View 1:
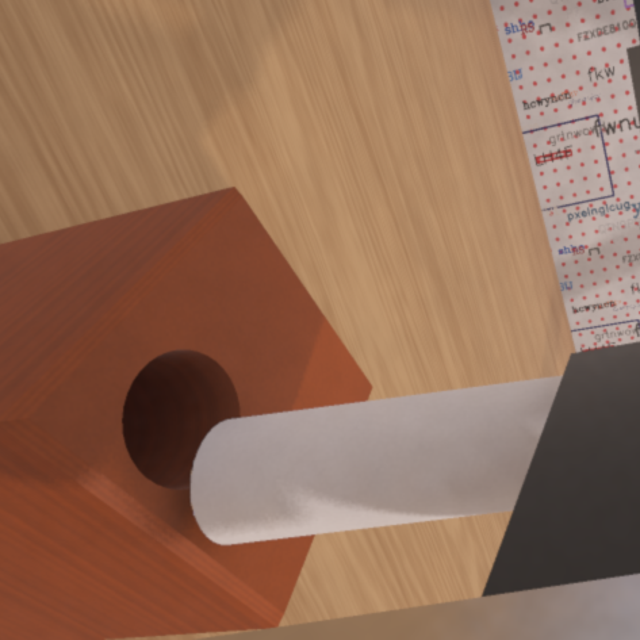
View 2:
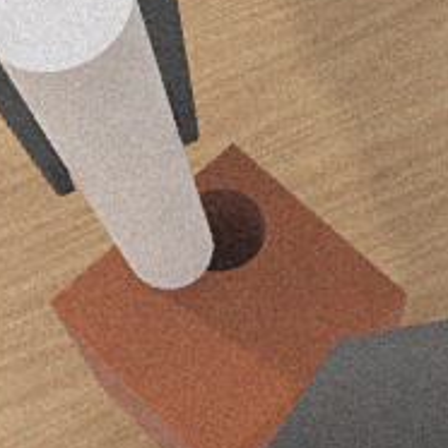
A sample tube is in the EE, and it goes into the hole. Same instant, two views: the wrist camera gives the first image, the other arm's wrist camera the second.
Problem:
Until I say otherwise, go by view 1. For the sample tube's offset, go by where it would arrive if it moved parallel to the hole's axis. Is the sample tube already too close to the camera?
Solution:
No
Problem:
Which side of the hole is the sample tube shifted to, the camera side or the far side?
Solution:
The far side, 6.8 mm.
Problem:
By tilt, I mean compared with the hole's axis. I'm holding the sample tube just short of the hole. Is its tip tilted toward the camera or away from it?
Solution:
Toward the camera.
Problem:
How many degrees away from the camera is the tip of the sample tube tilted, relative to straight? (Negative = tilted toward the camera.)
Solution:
-8°
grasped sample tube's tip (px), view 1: (228, 480)
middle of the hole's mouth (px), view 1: (188, 417)
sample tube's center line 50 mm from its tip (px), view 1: (498, 446)
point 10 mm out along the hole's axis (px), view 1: (237, 409)
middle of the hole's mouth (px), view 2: (219, 229)
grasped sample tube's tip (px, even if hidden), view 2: (170, 248)
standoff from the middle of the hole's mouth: 1.5 mm
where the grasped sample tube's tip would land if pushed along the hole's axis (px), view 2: (171, 251)
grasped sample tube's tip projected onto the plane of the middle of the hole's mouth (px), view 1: (221, 481)
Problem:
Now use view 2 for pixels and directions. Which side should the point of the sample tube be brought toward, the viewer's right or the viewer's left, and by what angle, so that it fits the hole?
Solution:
The viewer's left, 3°
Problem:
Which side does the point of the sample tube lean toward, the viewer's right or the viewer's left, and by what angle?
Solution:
The viewer's right, 3°
